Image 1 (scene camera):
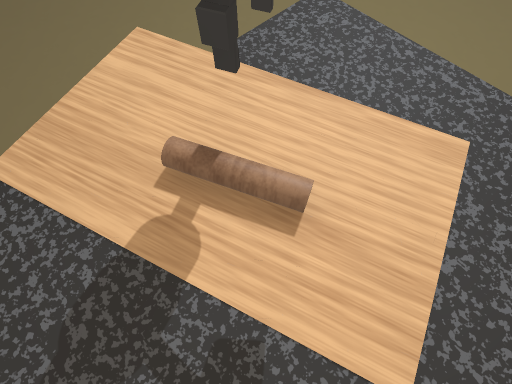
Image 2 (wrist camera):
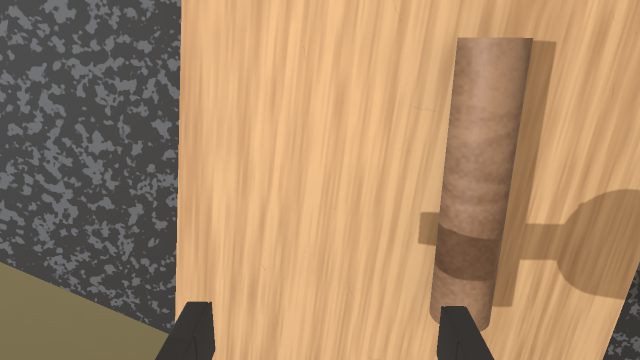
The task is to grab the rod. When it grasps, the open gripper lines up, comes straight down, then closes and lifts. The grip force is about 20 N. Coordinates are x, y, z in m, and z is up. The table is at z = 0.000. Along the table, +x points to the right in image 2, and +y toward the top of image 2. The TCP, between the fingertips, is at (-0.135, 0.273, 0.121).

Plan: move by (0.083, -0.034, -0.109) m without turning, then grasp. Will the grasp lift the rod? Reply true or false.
true

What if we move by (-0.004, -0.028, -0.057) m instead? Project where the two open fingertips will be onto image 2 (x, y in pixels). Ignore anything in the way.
(239, 302) and (398, 305)

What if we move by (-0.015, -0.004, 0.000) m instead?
(172, 336) and (394, 340)

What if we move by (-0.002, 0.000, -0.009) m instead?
(214, 310) and (426, 314)

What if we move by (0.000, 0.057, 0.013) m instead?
(187, 182) and (466, 185)

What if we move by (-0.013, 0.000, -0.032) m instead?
(202, 278) and (388, 281)

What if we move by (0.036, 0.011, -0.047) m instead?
(320, 240) and (498, 243)
